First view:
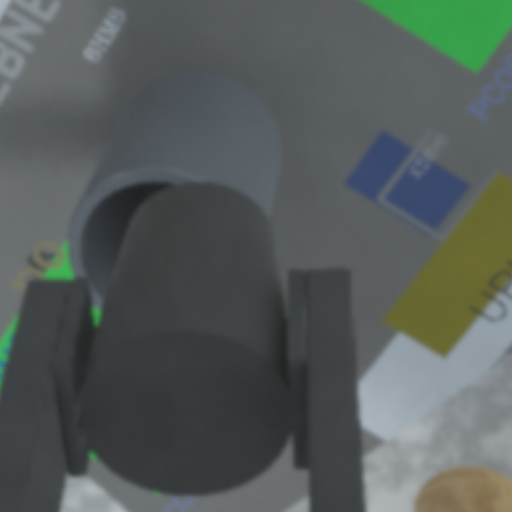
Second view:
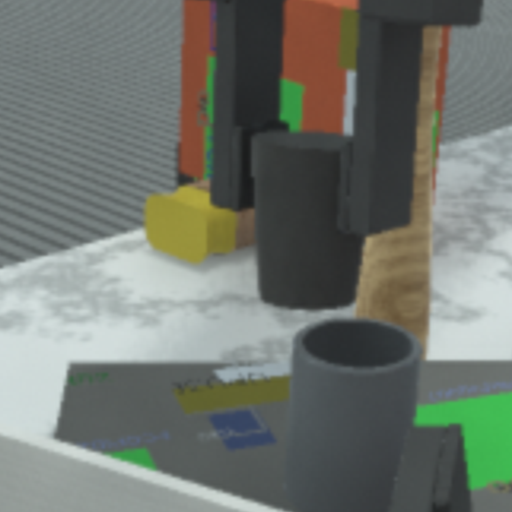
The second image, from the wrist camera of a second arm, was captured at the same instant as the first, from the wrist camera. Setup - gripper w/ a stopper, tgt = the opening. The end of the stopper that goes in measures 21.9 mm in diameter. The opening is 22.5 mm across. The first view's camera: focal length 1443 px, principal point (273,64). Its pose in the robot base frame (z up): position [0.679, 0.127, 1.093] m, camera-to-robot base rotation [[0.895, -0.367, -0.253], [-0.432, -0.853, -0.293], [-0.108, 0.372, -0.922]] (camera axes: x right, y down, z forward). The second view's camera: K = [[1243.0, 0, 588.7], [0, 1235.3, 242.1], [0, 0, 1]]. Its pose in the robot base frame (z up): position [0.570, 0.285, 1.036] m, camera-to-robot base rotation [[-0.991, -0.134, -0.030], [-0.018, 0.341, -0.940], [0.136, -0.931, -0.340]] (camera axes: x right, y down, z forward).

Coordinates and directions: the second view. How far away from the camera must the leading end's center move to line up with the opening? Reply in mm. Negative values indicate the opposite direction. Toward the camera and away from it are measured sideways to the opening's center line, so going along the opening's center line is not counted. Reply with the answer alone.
2.0
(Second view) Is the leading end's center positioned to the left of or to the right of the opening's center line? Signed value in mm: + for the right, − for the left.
-10.6
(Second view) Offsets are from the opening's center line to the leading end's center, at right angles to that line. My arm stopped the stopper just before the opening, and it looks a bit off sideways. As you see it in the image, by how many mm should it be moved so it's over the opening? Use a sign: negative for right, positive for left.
-10.6 mm
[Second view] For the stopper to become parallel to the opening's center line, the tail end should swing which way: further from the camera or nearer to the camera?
Nearer
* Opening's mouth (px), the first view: (160,255)
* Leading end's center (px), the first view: (201,244)
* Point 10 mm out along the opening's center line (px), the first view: (147,293)
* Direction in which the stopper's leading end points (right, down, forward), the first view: [0.01, -0.47, 0.88]
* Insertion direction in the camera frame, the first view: [0.11, -0.37, 0.92]
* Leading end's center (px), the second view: (308,297)
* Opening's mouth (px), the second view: (358,343)
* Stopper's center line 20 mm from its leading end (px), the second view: (312,199)
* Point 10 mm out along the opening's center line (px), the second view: (361,298)
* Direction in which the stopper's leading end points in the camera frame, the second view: [-0.09, 0.97, 0.21]
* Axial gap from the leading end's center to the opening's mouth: 10.5 mm
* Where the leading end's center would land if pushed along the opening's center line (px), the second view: (304,344)
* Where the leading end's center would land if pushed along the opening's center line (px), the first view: (213,206)
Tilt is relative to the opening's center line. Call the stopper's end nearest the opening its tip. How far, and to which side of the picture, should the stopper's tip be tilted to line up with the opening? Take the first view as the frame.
7.1° to the right
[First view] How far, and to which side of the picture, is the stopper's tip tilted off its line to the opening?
7.1° to the left
